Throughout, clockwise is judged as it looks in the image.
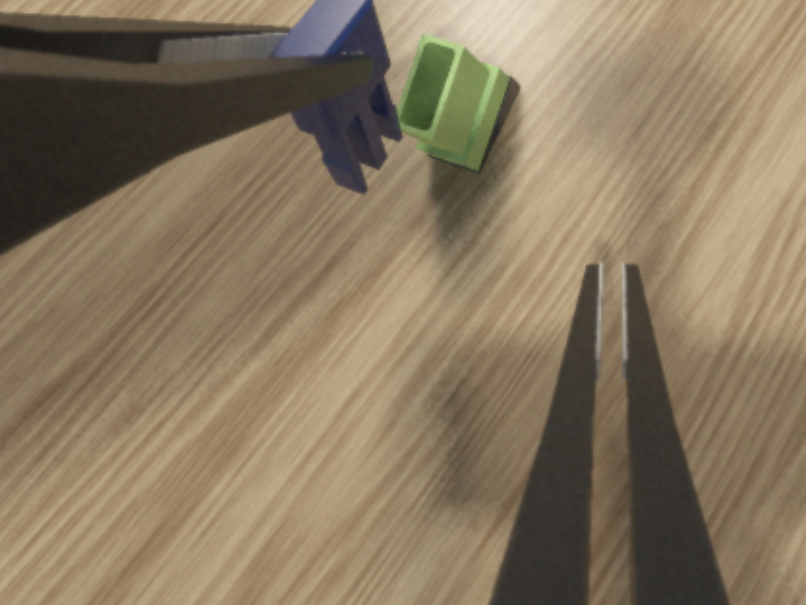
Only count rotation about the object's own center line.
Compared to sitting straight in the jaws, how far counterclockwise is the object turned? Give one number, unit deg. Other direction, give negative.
-2.0
